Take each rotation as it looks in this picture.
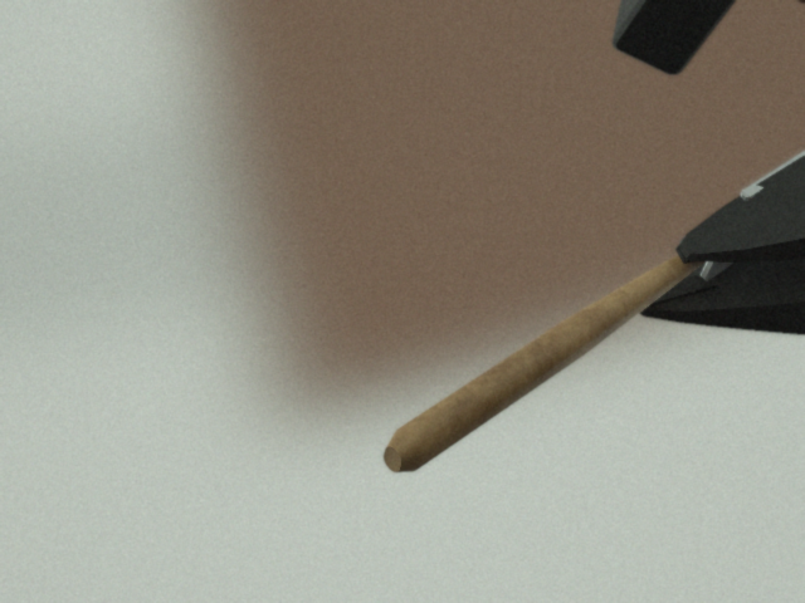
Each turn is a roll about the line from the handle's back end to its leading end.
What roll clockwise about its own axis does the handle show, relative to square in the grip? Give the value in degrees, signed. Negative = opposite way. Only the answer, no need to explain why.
-12
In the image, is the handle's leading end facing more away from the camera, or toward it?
Toward
